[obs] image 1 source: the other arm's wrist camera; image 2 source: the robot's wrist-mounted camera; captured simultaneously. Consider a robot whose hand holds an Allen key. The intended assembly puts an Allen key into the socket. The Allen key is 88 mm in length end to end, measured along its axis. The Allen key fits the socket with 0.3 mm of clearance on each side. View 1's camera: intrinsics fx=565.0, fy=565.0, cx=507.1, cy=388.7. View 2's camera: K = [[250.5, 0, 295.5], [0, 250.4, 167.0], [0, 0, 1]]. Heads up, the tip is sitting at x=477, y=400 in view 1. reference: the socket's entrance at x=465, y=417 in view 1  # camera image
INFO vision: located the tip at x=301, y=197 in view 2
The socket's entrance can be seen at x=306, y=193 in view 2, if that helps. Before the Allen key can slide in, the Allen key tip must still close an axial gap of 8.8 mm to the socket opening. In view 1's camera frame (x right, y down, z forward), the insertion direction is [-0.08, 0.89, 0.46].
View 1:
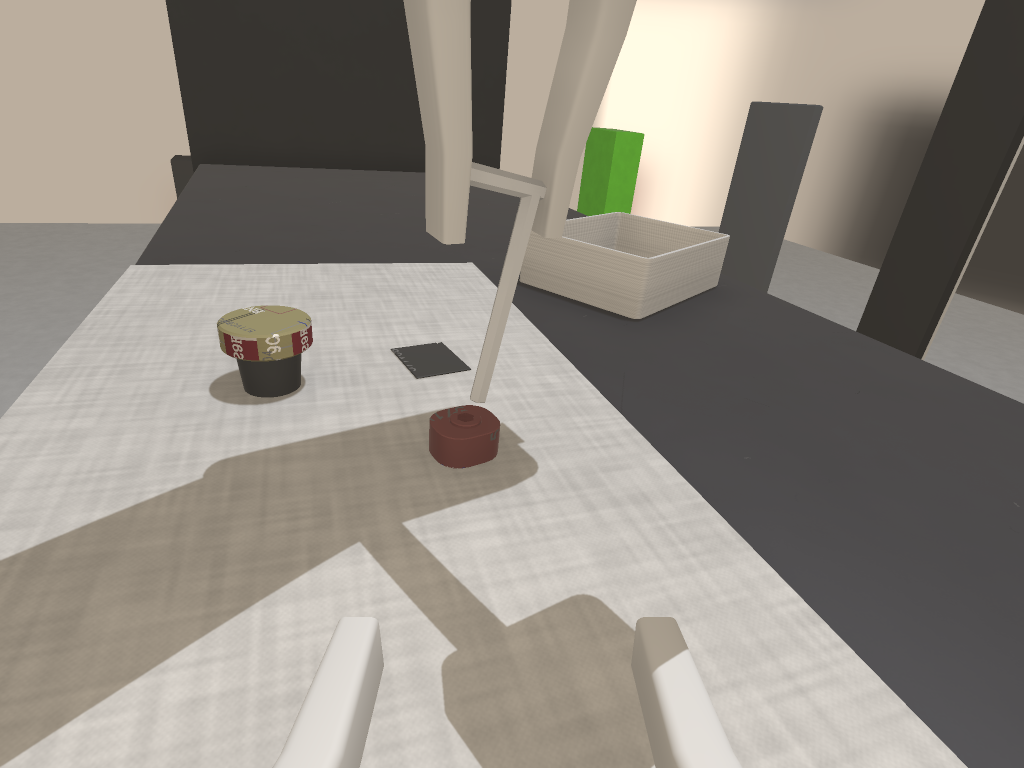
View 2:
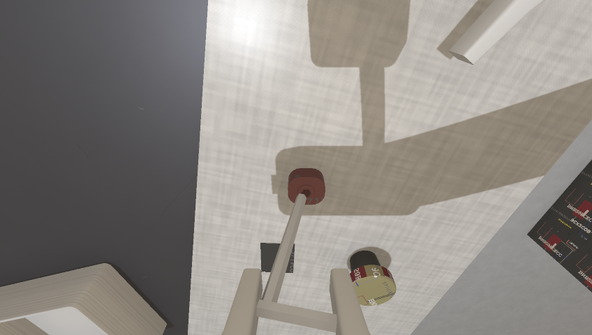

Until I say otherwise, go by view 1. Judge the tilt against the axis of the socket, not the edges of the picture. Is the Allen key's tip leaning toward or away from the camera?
It's leaning toward the camera.
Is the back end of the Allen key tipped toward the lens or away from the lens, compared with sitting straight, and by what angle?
Away from the lens, 5°
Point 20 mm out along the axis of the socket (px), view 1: x=467, y=374
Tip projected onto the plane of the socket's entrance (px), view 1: x=476, y=418
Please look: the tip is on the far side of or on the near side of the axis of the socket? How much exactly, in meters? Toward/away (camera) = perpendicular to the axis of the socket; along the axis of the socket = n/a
Near side, 0.0006 m
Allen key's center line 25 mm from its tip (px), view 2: x=294, y=219
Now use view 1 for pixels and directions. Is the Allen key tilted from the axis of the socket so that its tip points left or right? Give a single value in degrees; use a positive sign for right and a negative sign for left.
-10
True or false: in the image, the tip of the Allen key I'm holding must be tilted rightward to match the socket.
True
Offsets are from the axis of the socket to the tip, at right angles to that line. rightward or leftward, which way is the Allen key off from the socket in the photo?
rightward
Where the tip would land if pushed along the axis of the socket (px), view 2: x=301, y=190
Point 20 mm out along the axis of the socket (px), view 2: x=307, y=210
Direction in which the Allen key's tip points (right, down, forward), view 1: [-0.25, 0.90, 0.36]
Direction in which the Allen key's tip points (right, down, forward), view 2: [0.20, -0.46, 0.86]
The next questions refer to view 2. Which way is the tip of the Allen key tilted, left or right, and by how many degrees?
Right, 11 degrees
